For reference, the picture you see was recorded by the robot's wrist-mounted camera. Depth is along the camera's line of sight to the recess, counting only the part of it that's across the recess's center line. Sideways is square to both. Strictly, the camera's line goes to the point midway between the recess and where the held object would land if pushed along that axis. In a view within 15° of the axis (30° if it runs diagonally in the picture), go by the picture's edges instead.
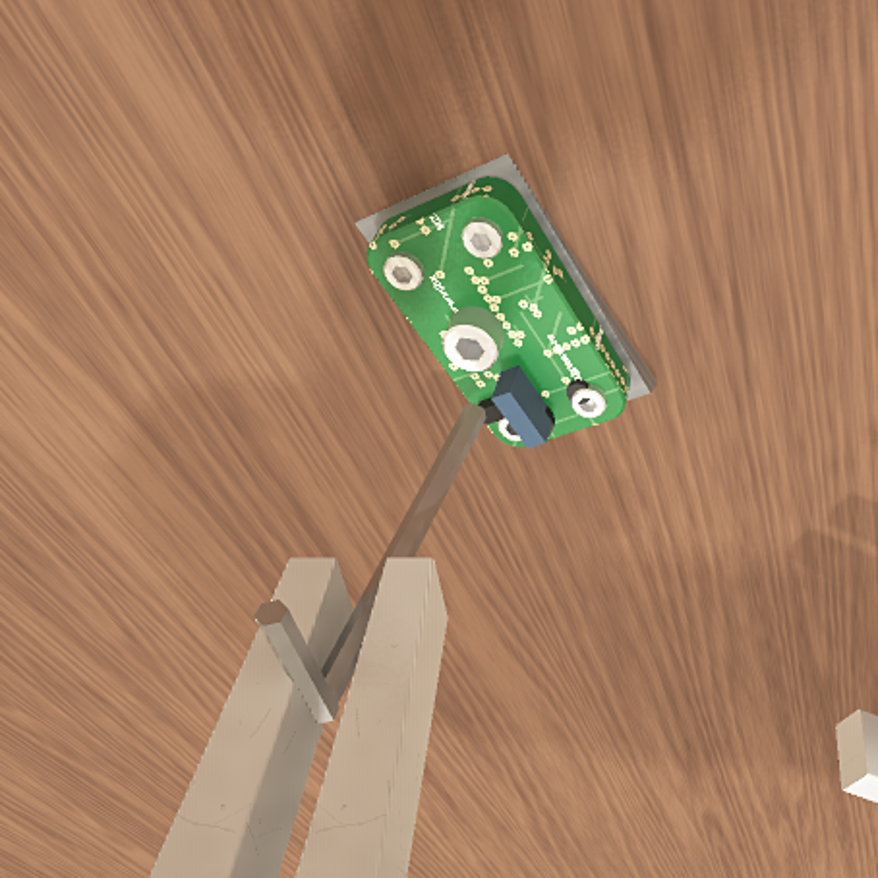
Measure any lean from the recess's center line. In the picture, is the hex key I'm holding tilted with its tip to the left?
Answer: No

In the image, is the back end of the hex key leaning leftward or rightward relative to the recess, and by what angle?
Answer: Leftward, 5°

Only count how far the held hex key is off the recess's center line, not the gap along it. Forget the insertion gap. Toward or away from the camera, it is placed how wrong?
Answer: Too far away from the camera

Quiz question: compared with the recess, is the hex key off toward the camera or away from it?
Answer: Away from it

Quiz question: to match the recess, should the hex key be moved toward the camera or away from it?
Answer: Toward it

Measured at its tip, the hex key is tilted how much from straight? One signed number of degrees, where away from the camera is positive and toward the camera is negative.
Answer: -7°

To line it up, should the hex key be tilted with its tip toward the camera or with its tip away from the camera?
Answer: Tilt it 7° with its tip away from the camera.

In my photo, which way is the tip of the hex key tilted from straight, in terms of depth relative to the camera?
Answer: Toward the camera

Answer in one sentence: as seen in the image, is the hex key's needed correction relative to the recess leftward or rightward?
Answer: Its needed correction is leftward.
